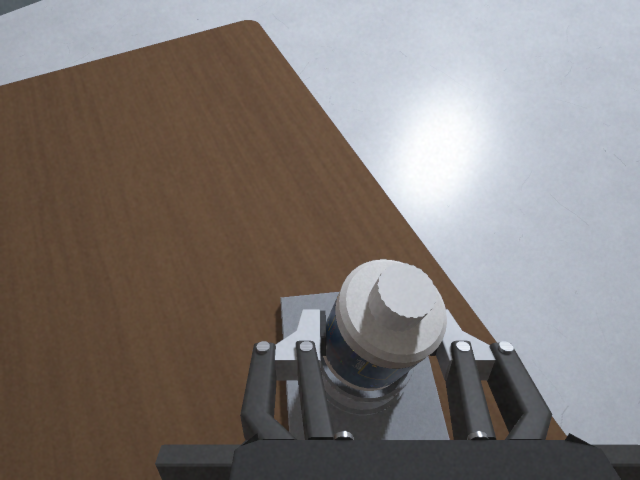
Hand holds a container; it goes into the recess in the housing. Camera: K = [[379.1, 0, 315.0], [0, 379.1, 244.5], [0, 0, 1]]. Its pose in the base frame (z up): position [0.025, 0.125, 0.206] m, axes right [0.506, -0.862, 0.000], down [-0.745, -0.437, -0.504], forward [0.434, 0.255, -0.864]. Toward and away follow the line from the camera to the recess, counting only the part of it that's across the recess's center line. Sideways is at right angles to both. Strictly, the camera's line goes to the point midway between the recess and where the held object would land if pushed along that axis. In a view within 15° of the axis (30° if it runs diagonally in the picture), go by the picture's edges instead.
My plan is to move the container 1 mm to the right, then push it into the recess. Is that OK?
Not yet. Swing the container's rear end 6 deg to the left and 6 deg nearer to the camera, pivoting on its lower end. Then make that move, and guide it straight in.

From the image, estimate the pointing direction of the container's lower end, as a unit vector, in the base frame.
[-0.11, 0.10, -0.99]

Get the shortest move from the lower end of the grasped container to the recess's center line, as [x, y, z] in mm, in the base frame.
[0.8, -1.3, 0.0]

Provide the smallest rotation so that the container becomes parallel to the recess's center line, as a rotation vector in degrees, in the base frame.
[-6, -7, 0]

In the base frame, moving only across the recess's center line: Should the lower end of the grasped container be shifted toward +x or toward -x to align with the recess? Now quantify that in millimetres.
1 mm +x
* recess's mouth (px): (365, 349)
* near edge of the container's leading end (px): (348, 382)
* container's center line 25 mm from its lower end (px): (379, 325)
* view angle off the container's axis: 24 deg
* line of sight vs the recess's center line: 17 deg
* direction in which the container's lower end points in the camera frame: [-0.14, 0.54, 0.83]
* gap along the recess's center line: 4 mm
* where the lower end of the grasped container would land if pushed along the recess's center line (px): (362, 349)
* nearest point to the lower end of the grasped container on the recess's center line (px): (366, 346)
